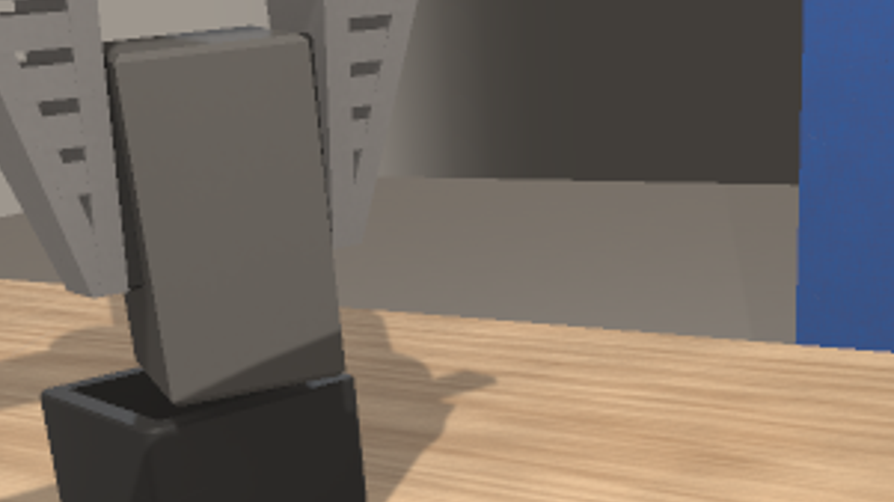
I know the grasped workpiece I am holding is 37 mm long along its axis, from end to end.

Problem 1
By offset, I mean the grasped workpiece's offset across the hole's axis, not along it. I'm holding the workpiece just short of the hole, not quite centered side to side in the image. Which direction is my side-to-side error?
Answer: Rightward.
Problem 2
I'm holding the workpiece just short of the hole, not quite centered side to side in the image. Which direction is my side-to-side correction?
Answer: Leftward.
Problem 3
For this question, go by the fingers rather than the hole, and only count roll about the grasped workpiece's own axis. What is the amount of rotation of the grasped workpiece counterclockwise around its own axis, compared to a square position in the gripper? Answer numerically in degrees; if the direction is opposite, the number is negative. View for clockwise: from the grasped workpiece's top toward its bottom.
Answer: -17
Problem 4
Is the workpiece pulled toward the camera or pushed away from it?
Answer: pulled
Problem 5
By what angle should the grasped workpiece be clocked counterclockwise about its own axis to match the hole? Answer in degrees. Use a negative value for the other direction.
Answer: +17
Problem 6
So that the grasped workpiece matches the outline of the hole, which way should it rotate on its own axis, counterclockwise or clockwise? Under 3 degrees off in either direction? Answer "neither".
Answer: Counterclockwise
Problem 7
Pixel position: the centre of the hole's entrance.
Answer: (195, 383)
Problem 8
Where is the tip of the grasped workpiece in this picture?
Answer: (238, 371)
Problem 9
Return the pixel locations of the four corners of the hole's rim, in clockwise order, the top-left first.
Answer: (67, 389), (226, 351), (325, 377), (158, 420)
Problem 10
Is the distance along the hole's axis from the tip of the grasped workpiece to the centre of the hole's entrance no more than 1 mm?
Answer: No
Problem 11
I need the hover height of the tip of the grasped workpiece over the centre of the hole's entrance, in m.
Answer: 0.0034
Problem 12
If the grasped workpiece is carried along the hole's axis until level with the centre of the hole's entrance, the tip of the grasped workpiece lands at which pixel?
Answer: (242, 399)
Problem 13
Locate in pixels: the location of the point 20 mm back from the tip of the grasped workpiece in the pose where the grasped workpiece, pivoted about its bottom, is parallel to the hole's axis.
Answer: (215, 199)
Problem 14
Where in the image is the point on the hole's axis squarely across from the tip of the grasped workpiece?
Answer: (191, 356)
